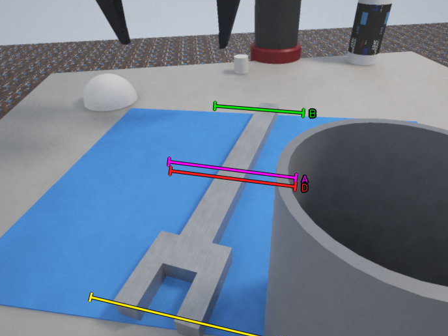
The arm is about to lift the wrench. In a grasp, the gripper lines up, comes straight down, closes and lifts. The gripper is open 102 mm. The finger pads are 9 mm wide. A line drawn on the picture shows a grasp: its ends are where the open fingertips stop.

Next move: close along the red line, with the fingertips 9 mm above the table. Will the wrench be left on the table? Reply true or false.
false
